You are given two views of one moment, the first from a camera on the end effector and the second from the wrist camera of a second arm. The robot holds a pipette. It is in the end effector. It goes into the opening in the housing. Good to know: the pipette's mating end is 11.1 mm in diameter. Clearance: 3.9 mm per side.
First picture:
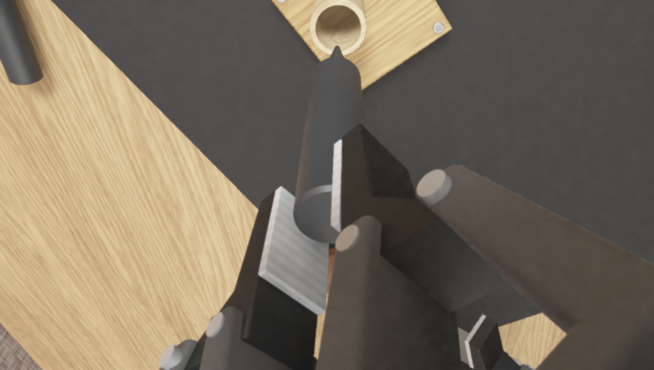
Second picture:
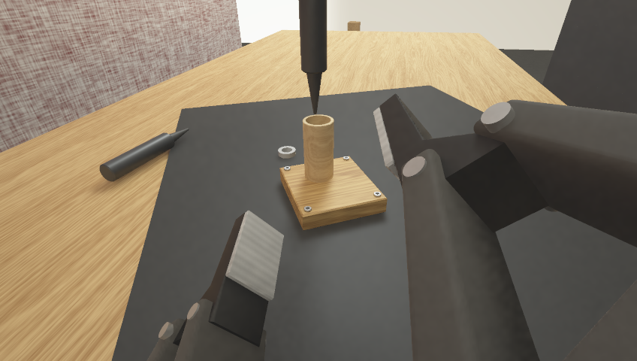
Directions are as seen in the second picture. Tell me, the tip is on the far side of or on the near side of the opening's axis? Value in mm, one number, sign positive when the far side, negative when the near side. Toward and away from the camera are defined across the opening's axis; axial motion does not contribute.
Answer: -5.2
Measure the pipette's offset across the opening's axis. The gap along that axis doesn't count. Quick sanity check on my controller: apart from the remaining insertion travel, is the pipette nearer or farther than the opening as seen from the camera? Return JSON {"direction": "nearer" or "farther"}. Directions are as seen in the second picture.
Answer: {"direction": "nearer"}
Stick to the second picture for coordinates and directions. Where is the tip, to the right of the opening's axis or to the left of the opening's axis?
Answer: Left
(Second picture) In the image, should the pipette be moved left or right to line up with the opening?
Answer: Right
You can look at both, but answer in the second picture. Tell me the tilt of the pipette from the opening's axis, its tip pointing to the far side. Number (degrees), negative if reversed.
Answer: 0
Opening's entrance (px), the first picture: (338, 28)
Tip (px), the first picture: (337, 48)
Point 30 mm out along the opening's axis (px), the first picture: (337, 56)
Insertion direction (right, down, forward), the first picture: [0.03, -0.61, 0.79]
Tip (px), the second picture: (315, 114)
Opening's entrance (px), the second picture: (318, 120)
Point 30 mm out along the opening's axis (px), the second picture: (317, 79)
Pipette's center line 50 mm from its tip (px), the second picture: (313, 39)
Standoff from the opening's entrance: 6.7 mm
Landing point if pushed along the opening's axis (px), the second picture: (315, 122)
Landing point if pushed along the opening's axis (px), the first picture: (337, 42)
